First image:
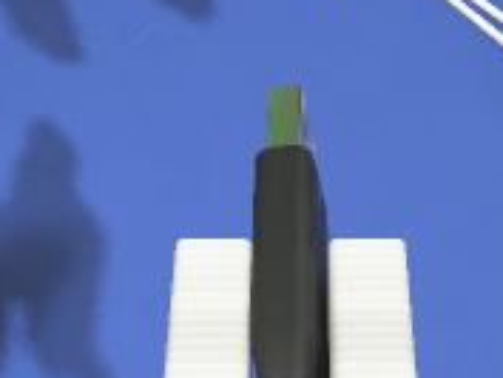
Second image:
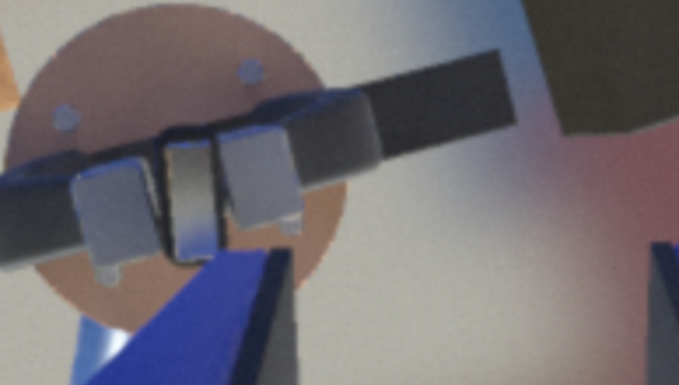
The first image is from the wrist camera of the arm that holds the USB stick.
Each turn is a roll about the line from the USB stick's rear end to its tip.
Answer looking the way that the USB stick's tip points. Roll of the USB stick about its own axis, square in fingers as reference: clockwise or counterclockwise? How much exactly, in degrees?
counterclockwise, 10°
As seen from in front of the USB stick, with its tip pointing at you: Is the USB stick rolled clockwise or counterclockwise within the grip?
clockwise
